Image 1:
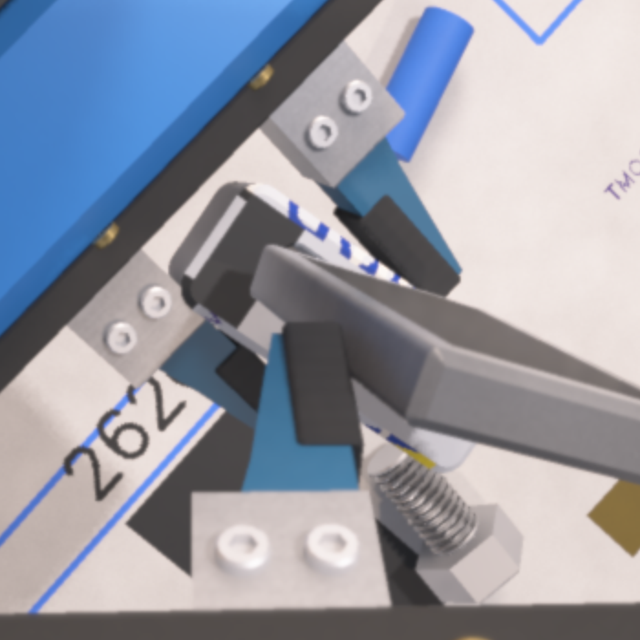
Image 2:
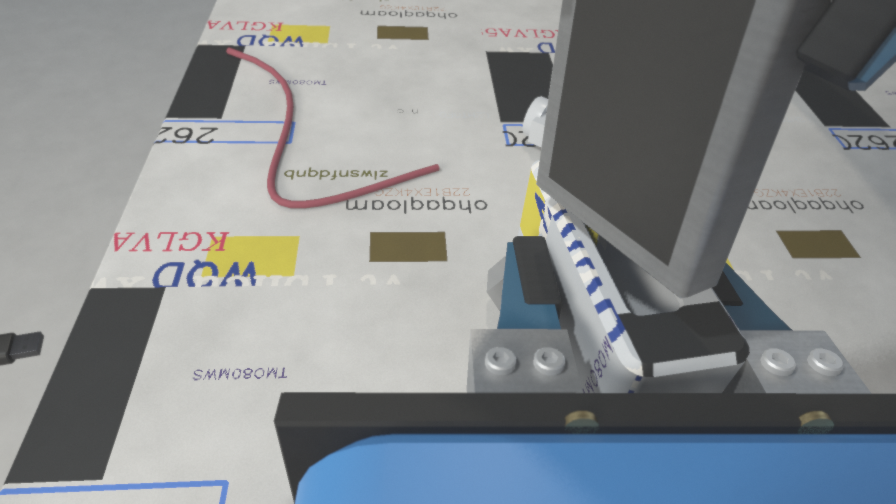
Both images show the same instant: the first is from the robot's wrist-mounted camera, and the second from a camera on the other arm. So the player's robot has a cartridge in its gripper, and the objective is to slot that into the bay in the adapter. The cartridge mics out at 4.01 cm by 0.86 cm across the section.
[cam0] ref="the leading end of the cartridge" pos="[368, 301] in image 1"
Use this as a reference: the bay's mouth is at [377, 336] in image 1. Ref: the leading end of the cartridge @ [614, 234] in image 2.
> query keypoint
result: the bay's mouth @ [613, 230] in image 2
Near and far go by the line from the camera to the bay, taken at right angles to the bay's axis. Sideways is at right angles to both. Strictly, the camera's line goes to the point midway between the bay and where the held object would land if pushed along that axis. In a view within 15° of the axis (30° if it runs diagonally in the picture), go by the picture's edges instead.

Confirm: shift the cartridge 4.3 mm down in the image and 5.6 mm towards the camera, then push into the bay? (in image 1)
Not yet. That move goes the wrong way. Swing the cartridge's rear end 9.3° towards the camera, pivoting on its tip. Twist it 17.2° clockwise, as seen from its rear end. Shift the cartridge 4.3 mm down in the image and 5.6 mm away from the camera. Then guide it straight in.

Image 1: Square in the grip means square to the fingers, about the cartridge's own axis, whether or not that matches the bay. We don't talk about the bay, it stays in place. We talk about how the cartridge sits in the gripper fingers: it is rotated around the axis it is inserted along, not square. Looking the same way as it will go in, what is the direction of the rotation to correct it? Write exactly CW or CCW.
CCW

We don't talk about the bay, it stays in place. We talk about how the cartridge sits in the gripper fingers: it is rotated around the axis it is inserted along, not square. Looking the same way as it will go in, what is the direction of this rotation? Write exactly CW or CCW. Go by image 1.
CW

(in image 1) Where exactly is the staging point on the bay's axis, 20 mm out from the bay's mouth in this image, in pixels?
[411, 357]

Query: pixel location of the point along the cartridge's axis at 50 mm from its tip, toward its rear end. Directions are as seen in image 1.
[526, 396]

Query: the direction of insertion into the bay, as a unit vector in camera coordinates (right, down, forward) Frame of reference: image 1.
[-0.14, -0.17, 0.98]

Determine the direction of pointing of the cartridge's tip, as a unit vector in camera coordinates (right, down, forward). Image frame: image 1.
[-0.26, -0.26, 0.93]

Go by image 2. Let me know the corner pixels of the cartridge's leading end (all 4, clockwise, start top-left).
[542, 190], [565, 184], [705, 288], [679, 298]

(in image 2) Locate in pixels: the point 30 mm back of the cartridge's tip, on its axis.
[654, 74]

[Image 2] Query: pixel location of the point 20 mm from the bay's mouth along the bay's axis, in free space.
[643, 147]

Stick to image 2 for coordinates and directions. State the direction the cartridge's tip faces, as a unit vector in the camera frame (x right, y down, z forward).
[-0.03, 0.80, 0.60]

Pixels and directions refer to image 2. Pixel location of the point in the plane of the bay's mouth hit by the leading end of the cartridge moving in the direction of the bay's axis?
[607, 253]

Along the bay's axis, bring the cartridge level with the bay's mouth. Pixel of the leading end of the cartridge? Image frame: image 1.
[361, 297]

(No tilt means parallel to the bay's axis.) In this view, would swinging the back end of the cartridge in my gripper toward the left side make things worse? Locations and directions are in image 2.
Yes

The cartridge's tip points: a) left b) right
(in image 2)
b
